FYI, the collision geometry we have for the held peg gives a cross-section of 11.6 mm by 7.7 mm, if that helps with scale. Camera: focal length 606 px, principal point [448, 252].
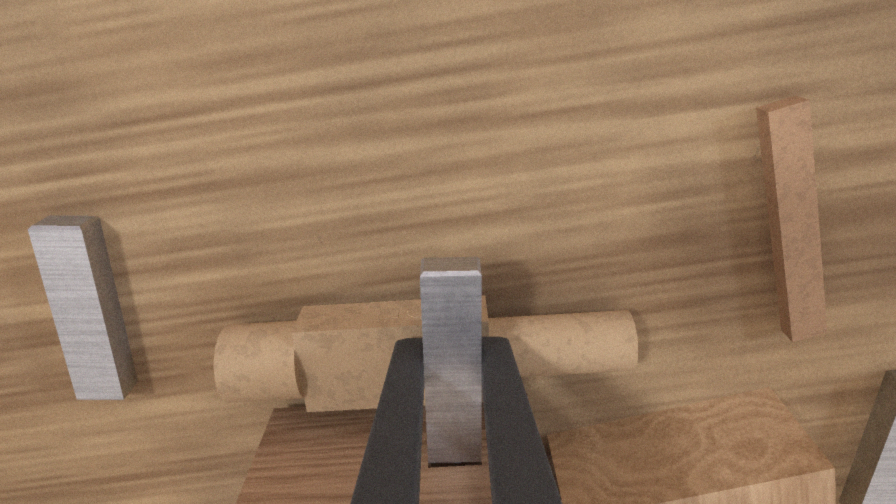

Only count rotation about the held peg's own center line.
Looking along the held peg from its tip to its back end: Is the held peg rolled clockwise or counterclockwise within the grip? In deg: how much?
0 degrees
